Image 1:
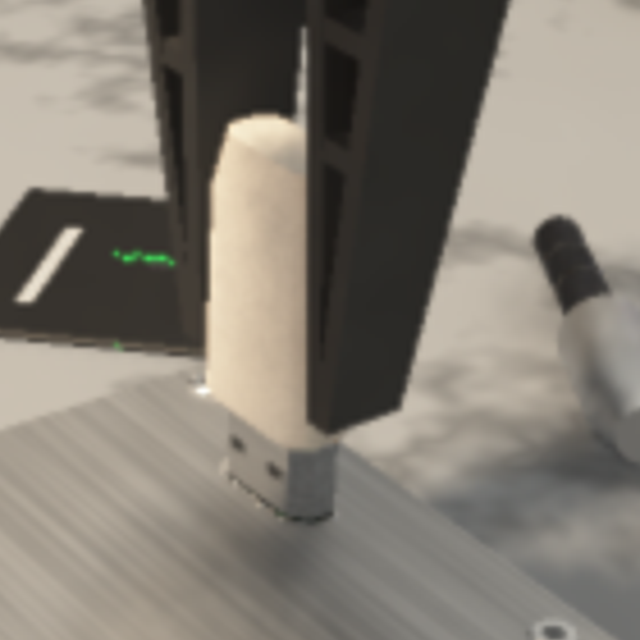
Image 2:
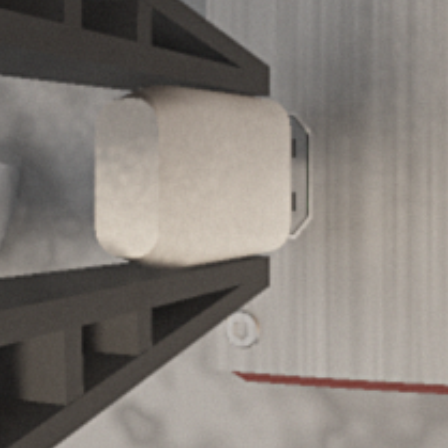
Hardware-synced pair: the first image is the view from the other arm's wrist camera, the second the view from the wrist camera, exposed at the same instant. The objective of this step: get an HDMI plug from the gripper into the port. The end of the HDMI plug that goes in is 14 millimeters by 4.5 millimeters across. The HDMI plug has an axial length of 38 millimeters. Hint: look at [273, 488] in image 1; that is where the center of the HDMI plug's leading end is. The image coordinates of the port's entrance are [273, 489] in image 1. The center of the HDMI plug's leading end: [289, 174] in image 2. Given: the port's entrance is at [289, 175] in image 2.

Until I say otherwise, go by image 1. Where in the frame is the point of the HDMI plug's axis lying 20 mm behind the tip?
[281, 313]
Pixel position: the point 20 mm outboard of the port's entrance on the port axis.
[282, 315]
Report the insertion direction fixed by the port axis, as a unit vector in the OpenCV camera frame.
[-0.03, 0.87, 0.49]
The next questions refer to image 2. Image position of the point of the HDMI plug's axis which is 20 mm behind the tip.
[215, 176]
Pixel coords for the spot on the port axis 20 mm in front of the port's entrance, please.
[215, 175]
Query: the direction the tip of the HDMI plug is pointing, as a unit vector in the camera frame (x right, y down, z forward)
[0.28, -0.01, 0.96]
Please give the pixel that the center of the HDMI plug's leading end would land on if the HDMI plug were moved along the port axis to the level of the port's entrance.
[290, 174]
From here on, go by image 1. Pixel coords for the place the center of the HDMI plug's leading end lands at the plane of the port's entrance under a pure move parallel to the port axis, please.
[272, 489]
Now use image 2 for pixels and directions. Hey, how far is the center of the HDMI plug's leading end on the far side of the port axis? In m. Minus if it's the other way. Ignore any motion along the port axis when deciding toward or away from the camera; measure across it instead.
-0.0001
